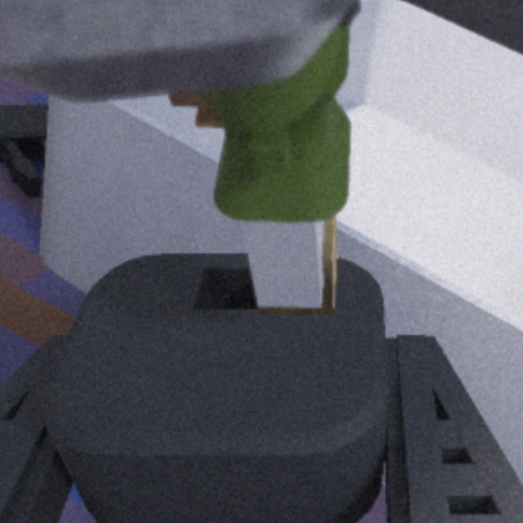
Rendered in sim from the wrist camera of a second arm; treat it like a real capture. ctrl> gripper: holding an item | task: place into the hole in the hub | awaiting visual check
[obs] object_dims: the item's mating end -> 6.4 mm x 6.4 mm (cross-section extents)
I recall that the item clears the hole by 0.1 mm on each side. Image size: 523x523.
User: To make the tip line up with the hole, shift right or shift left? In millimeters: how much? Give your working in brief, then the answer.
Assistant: Tip at [299, 285], hole at [230, 287]
Gap along the axis ≈ 10.1 mm
Pushed straight in, it lands at [304, 362]
Its miss has a component of 64.1 px right
Scale that way ≈ 9.78 px/mm
Offset = 64.1 / 9.78 = 6.6 mm
Answer: 6.6 mm left
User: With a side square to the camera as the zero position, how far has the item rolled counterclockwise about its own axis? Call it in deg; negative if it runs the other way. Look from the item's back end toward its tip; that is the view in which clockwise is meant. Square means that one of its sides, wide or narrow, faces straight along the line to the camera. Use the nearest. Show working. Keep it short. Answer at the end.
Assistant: Across its tip, its midline runs from [262, 284] to [336, 285]
Square to the camera, that would run from [262, 289] to [335, 280]
So it's rolled about 9° clockwise
Answer: -9
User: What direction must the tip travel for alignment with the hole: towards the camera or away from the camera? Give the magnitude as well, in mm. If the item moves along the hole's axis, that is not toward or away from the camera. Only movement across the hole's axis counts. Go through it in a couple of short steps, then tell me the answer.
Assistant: Tip at [299, 285], hole at [230, 287]
Gap along the axis ≈ 10.1 mm
Pushed straight in, it lands at [304, 362]
Its miss has a component of 83.2 px towards the camera
Scale that way ≈ 6.84 px/mm
Offset = 83.2 / 6.84 = 12.2 mm
Answer: 12.2 mm away
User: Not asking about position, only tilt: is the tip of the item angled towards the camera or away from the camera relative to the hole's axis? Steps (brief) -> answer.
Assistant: Tip at [299, 285]
20 mm back along its center line: [279, 104]
If it were straight, that would be at [284, 66]
The difference has a component of 30.7 px towards the camera
At about 6.94 px/mm, that's 30.7 / 6.94 = 4.4 mm
Its back end leans asin(4.4 / 20) = 13° that way, so its tip points away from the camera
Answer: away
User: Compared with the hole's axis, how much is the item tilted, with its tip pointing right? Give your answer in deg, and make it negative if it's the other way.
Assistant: 2
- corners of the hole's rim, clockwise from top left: [205, 267], [264, 267], [258, 308], [194, 308]
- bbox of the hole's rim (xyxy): [194, 267, 264, 308]
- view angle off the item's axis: 35°
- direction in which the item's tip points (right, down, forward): [0.00, 0.58, 0.81]
